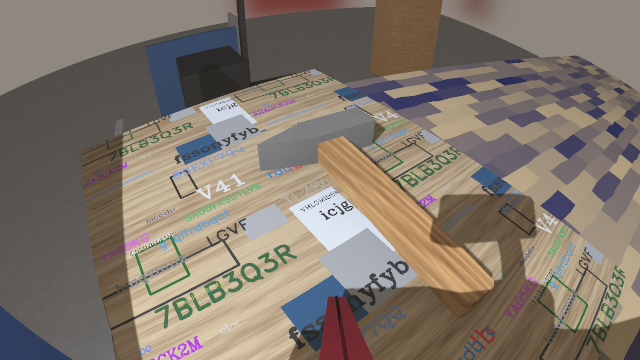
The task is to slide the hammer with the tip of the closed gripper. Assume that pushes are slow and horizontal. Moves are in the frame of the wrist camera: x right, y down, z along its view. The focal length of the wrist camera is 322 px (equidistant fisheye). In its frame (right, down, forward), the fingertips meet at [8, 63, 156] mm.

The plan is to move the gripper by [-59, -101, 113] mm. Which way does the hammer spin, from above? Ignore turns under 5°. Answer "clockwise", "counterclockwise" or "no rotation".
clockwise

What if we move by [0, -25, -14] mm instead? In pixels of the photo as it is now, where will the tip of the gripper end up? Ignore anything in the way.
[338, 264]
